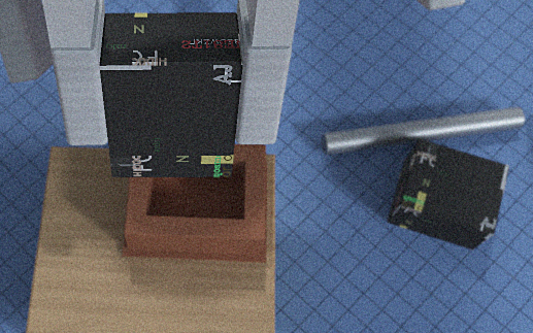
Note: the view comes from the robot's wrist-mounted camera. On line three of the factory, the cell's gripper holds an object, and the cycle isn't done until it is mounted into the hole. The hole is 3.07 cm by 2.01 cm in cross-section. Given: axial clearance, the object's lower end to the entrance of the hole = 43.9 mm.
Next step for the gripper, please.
Tilt the object's tail end 2° to the left and 18° toward the viewer, pivoting on its lower end. Turn it 4° clockwise, as seen from its tail end. Shift the object 6.5 mm to the right and 9.6 mm away from the viewer. Then guide it straight in.
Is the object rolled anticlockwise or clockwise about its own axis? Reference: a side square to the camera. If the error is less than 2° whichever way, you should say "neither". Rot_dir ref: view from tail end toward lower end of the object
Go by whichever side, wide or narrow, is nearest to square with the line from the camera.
neither
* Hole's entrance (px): (196, 188)
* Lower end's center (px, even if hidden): (171, 152)
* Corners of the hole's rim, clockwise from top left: (150, 157), (245, 161), (244, 219), (145, 215)
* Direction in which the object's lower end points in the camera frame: [0.01, 0.61, 0.79]
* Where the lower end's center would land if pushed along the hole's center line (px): (176, 217)
